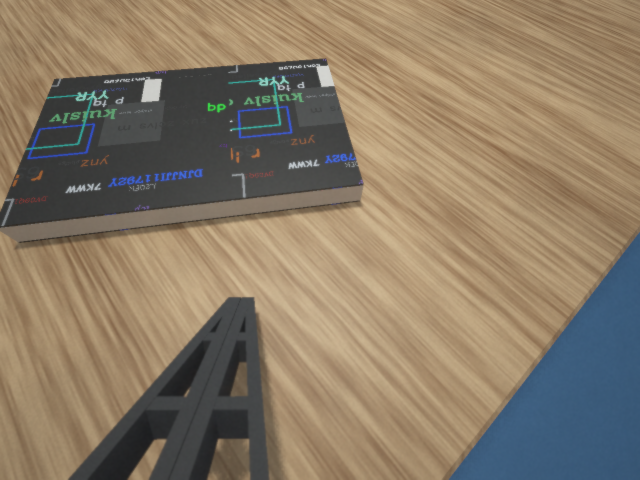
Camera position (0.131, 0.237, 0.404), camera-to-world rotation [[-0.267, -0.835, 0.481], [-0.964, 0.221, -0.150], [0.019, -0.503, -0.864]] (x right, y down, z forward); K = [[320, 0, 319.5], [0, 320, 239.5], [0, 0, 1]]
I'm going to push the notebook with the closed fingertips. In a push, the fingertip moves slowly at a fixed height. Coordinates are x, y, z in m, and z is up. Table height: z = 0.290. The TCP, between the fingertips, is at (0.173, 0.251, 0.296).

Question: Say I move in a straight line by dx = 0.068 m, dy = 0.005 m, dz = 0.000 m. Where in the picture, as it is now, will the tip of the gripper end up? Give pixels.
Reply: (208, 165)

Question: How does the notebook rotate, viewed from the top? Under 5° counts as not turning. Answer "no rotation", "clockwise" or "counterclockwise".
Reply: no rotation
